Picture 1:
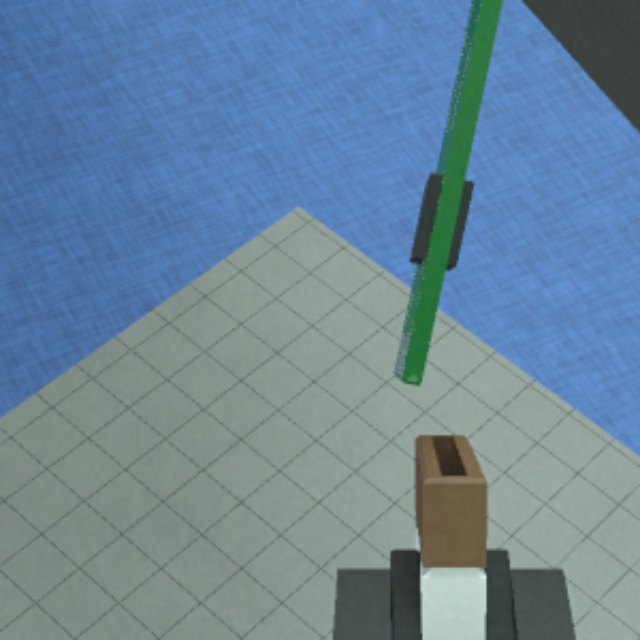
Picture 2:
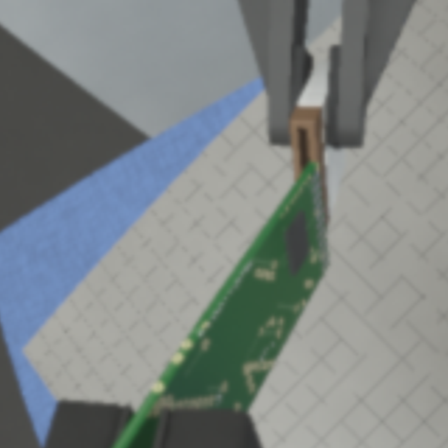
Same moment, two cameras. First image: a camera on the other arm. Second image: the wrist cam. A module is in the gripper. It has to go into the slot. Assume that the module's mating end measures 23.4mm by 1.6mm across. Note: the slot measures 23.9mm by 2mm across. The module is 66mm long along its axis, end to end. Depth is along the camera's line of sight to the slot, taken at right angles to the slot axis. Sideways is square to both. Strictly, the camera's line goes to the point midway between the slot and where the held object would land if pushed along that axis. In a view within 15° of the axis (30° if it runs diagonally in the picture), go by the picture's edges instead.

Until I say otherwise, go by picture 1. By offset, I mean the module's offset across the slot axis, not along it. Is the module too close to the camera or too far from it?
Too far

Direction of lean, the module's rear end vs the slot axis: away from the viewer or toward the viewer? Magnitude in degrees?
away, 4 degrees

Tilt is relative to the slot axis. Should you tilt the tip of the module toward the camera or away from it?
away

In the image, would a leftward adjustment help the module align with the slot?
No

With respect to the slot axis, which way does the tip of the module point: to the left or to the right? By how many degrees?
left, 12 degrees

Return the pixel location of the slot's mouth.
(447,454)

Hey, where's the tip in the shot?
(405,380)

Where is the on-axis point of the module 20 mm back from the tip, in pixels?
(454,149)

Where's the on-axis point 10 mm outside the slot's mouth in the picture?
(448,337)

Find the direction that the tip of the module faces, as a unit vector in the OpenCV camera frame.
[-0.21, 0.97, 0.13]

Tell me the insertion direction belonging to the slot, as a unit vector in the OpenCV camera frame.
[0.00, 0.98, 0.20]

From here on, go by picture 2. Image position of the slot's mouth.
(306,183)

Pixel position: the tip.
(320,214)

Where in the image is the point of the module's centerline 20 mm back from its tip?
(277,283)

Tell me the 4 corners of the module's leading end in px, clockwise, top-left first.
(310,160), (318,161), (330,262), (322,261)

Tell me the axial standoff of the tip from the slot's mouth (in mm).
6.1 mm

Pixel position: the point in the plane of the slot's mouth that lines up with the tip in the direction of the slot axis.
(326,197)

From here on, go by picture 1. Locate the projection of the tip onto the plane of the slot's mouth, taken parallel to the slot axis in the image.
(405,449)
